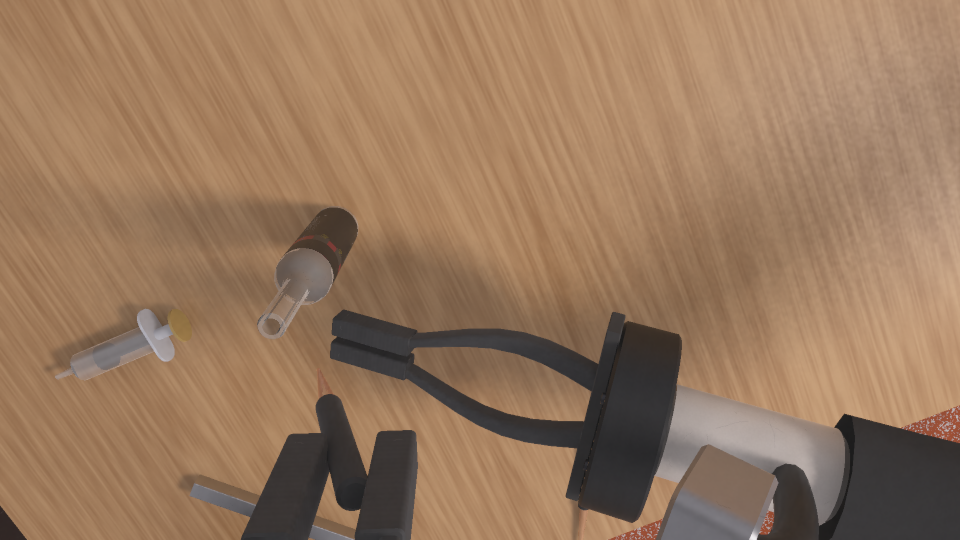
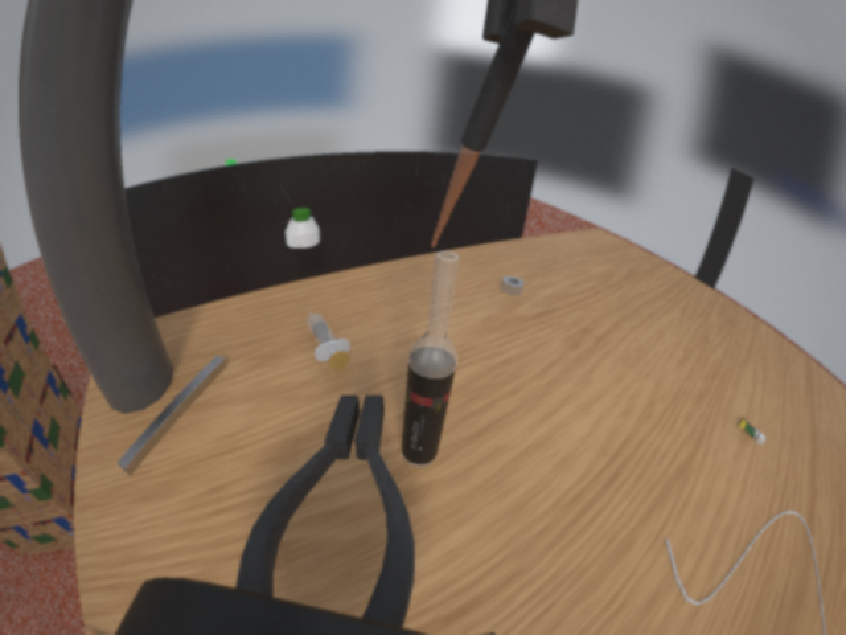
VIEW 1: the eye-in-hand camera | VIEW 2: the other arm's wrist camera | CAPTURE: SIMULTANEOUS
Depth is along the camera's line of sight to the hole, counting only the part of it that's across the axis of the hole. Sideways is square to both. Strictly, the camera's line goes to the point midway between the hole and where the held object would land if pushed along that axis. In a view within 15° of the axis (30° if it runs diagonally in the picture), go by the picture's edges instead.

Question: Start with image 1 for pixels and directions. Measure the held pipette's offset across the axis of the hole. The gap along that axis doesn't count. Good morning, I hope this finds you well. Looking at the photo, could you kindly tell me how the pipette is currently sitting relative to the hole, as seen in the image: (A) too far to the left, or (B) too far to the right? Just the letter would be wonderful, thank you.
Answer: B

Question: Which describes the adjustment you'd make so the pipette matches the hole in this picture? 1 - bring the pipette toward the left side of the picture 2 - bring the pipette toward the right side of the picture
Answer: 1

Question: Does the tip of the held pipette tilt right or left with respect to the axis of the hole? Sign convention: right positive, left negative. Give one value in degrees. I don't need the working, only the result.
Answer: -9

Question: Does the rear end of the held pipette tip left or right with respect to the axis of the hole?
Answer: Right

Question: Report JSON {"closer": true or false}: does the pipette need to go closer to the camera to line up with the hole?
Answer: {"closer": true}

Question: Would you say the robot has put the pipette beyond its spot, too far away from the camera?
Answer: Yes

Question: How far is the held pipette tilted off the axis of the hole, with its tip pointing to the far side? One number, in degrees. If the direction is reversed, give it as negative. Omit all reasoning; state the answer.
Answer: +16

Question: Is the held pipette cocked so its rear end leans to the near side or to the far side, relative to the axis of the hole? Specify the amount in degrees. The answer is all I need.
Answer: 16° to the near side
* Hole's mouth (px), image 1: [271, 326]
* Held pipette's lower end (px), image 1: [318, 369]
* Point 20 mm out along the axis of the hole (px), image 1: [255, 350]
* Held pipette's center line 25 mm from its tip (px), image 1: [324, 391]
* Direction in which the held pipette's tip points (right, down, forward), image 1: [-0.30, -0.14, 0.94]
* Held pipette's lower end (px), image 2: [432, 246]
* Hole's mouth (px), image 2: [447, 255]
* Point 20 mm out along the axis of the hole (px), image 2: [453, 210]
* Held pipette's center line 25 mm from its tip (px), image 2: [456, 185]
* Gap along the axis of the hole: 11.6 mm
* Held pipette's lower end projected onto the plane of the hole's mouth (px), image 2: [429, 275]
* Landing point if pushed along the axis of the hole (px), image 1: [324, 355]

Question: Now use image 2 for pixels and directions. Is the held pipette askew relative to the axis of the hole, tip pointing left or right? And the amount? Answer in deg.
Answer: 13° left
